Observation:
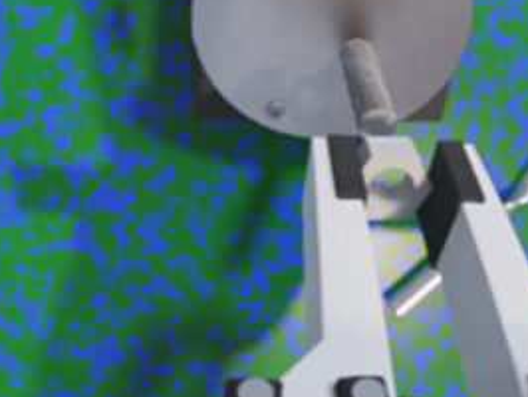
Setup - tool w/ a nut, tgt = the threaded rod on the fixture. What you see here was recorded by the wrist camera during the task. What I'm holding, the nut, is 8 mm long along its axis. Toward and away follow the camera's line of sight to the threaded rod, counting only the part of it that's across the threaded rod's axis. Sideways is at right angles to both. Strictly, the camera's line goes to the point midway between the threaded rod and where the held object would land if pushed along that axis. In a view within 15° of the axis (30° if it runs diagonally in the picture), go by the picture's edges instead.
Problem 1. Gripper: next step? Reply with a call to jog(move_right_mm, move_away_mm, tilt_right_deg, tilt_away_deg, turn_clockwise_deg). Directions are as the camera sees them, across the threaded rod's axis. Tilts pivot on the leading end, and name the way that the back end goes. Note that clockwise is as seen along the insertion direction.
jog(0.9, -1.3, -1, 9, 0)

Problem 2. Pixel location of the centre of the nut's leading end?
(384, 167)

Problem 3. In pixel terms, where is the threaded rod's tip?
(377, 127)

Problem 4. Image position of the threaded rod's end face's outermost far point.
(381, 141)

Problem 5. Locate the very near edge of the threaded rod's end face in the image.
(373, 111)

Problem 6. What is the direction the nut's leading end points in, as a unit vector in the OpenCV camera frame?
[0.06, -0.52, 0.85]

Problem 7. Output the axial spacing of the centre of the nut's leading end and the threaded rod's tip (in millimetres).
13

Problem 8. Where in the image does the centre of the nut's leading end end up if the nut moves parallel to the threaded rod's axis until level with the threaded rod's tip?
(375, 132)

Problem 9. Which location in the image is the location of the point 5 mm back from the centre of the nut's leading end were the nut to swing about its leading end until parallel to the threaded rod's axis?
(388, 182)

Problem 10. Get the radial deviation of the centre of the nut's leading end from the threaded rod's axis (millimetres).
2
